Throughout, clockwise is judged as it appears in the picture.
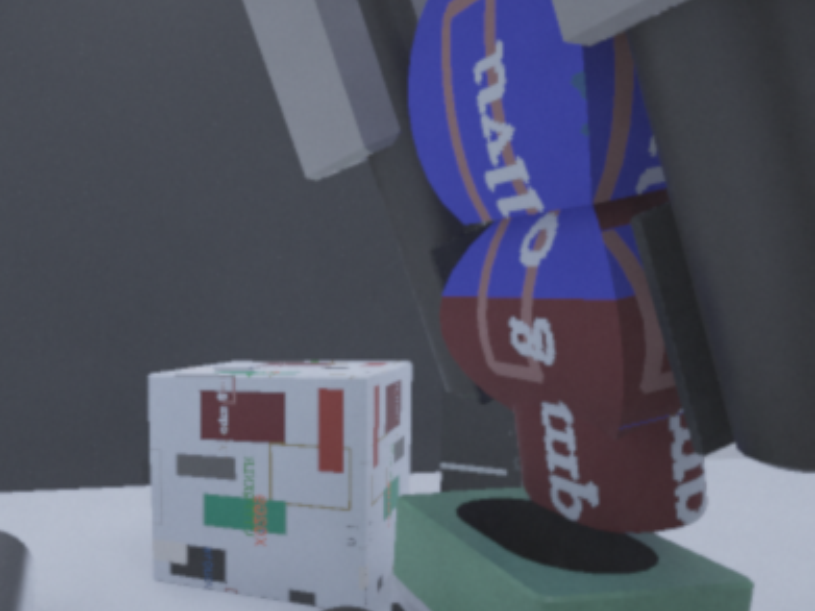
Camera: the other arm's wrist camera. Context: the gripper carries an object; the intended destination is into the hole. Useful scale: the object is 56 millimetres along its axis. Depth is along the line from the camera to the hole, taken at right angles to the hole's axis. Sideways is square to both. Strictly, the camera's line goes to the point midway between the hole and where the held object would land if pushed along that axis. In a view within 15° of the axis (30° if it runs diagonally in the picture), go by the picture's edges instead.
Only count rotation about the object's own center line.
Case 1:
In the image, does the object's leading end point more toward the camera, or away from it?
Away
